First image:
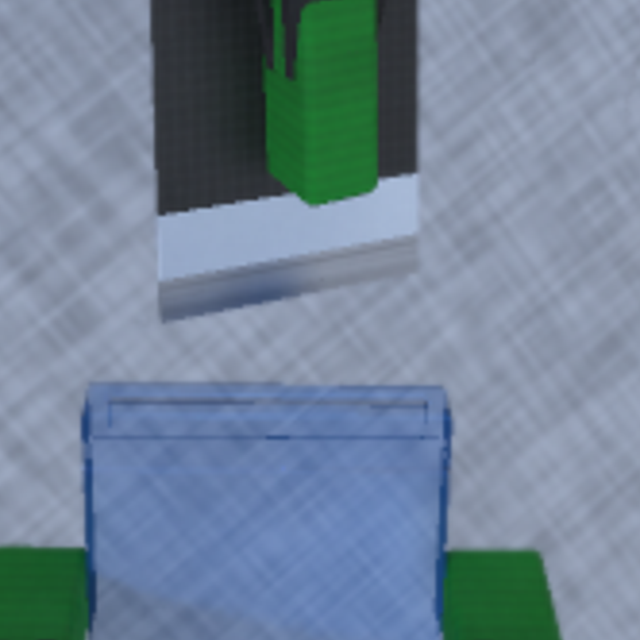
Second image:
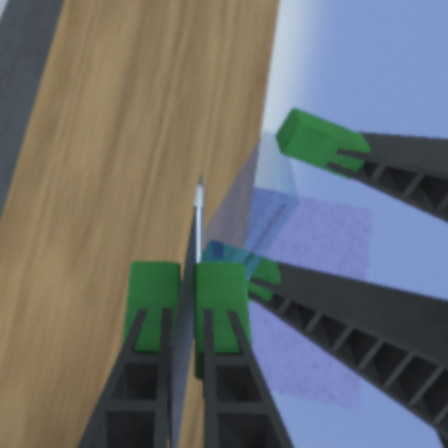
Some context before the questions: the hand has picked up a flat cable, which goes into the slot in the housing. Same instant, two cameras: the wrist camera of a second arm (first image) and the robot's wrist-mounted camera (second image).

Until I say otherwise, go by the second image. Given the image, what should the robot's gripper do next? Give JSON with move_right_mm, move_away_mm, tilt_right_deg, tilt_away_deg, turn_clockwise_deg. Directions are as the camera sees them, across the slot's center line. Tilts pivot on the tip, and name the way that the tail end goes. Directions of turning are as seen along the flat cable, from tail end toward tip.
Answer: {"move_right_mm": 9.7, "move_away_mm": 8.3, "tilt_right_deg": 6, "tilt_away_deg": 2, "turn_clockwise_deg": 26}
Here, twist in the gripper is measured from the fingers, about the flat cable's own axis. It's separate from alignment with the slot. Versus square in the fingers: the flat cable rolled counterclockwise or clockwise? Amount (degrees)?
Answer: 0 degrees
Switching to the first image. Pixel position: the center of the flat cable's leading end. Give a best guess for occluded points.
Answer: [294, 295]
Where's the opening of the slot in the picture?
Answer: [267, 398]
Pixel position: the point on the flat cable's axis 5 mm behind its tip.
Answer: [293, 244]
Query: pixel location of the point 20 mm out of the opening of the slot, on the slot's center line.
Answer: [269, 181]
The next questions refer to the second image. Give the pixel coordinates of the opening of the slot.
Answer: [251, 255]
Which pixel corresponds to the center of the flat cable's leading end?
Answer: [200, 232]
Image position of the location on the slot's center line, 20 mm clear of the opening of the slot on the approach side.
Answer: [259, 334]
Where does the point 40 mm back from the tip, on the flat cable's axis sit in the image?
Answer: [171, 414]
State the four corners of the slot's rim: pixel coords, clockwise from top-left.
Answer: [280, 205], [285, 207], [223, 302], [218, 300]
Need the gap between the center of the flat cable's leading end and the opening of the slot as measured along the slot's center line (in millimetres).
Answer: 2.9 mm
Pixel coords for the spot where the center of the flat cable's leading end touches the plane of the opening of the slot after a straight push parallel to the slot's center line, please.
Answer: [200, 223]
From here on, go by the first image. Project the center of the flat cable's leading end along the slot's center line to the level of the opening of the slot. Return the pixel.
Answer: [293, 323]
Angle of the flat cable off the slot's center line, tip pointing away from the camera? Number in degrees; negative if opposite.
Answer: -6
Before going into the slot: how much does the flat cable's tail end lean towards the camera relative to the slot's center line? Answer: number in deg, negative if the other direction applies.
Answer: -6
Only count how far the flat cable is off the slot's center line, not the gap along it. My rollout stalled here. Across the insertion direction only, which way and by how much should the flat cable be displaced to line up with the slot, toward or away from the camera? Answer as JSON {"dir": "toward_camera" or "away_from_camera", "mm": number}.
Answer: {"dir": "toward_camera", "mm": 12.6}
